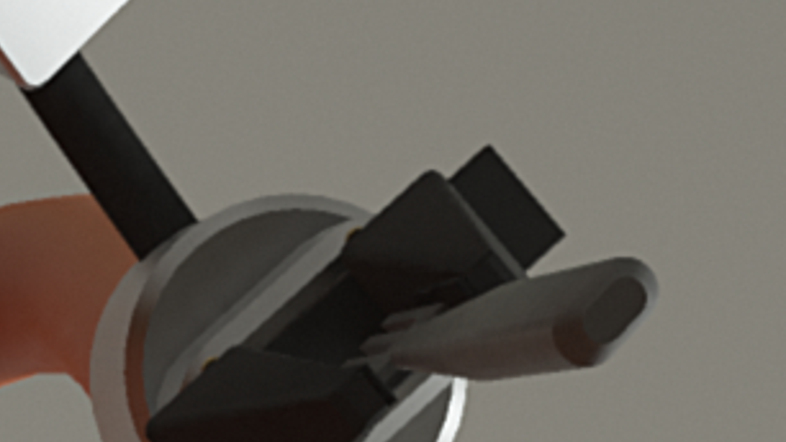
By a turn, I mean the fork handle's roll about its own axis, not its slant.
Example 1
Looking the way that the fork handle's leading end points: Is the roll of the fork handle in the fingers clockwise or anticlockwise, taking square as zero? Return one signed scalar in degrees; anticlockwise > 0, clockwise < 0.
-4
